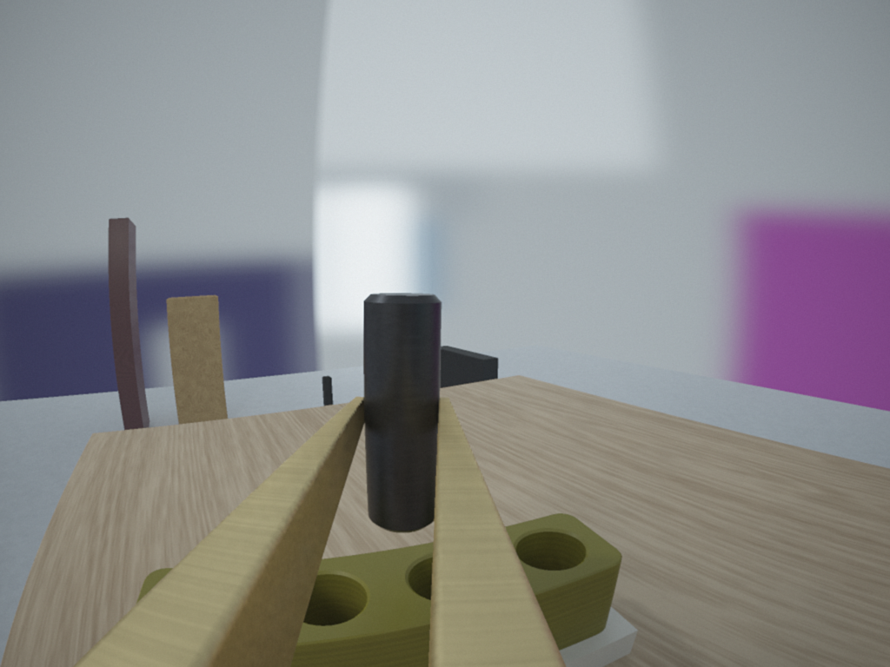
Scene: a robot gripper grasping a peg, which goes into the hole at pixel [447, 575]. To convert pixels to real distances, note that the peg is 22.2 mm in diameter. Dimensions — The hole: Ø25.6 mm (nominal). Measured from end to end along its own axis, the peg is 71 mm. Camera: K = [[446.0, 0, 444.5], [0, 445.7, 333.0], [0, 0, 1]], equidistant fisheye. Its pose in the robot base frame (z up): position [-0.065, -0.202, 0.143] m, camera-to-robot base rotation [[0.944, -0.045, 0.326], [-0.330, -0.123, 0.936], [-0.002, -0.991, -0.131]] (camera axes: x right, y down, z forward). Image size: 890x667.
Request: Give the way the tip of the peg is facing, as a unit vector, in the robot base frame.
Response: [-0.02, 0.01, -1.00]
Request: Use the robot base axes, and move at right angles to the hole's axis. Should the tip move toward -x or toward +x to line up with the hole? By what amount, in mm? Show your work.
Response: Move to the right ≈ 13.8 mm, along [0.96, -0.28, 0.00]
Move away from the viewer ≈ -7.8 mm, along [0.28, 0.96, 0.00]
x: 13.8 × 0.96 + -7.8 × 0.28 = 11.1 mm
Final answer: 11.1 mm +x
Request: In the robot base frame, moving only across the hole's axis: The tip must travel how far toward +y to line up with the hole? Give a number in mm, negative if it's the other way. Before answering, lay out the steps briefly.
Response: Move to the right ≈ 13.8 mm, along [0.96, -0.28, 0.00]
Move away from the viewer ≈ -7.8 mm, along [0.28, 0.96, 0.00]
y: 13.8 × -0.28 + -7.8 × 0.96 = -11.4 mm
Final answer: -11.4
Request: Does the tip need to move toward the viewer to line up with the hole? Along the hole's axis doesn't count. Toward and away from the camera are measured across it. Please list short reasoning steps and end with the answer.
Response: Tip at (402, 517), hole at (447, 575)
Gap along the axis ≈ 18.3 mm
Pushed straight in, it lands at (405, 562)
Its miss has a component of 13.8 px away from the viewer
Scale that way ≈ 1.77 px/mm
Offset = 13.8 / 1.77 = 7.8 mm
Final answer: Yes
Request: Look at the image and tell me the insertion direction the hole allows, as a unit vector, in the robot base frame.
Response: [0.00, 0.00, -1.00]
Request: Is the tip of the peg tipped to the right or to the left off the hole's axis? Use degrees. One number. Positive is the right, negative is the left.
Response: -1
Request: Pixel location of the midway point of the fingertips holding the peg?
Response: (402, 406)
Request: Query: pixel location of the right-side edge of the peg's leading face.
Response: (431, 518)
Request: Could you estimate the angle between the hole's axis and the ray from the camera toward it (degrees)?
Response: 51
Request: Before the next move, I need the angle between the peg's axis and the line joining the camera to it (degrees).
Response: 59
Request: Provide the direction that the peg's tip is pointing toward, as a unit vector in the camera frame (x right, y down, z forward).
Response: [-0.02, 0.99, 0.13]
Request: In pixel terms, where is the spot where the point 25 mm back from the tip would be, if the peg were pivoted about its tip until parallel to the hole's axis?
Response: (399, 447)
